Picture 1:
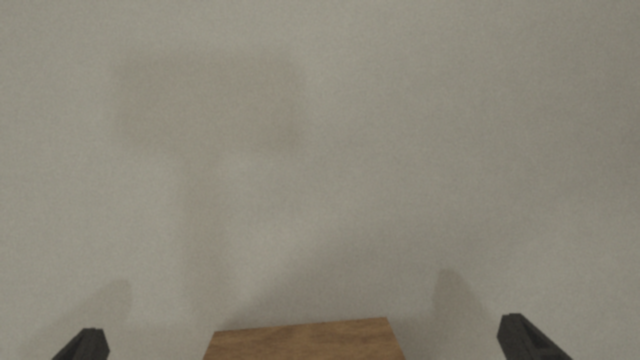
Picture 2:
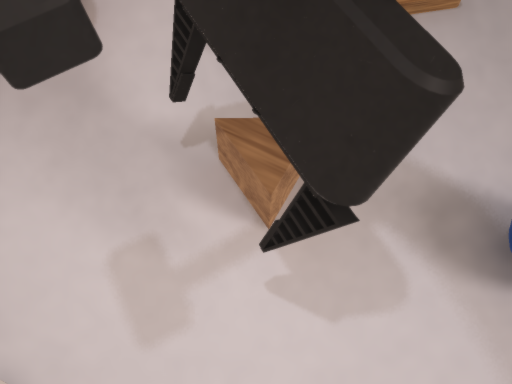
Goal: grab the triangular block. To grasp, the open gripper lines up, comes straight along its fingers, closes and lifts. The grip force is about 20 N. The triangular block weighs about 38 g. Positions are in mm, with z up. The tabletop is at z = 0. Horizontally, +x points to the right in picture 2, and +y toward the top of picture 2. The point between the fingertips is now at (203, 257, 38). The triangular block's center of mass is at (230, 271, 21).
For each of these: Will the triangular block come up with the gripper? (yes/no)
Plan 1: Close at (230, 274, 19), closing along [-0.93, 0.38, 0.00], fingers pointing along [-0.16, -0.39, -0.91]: yes
